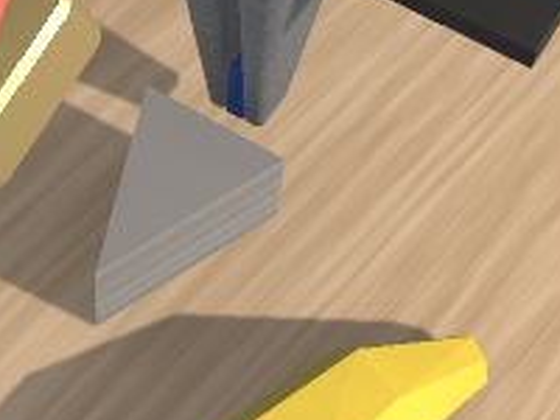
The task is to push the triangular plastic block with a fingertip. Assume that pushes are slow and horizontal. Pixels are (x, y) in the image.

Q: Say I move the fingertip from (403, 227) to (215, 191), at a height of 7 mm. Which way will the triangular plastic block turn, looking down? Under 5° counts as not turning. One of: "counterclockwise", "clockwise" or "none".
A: counterclockwise

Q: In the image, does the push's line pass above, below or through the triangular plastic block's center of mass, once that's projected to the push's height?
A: Above it

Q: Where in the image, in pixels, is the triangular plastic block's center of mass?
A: (175, 198)

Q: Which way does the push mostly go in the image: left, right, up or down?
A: left
